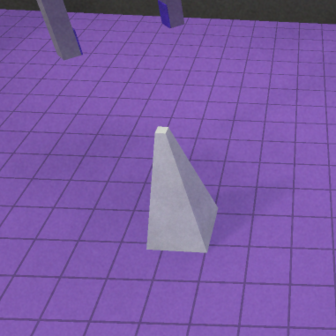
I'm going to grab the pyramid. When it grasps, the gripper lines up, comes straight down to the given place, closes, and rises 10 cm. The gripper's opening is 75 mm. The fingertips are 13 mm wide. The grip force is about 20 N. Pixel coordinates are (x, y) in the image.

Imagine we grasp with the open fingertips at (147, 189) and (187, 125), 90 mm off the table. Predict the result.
It's held firmly, and lifts cleanly.
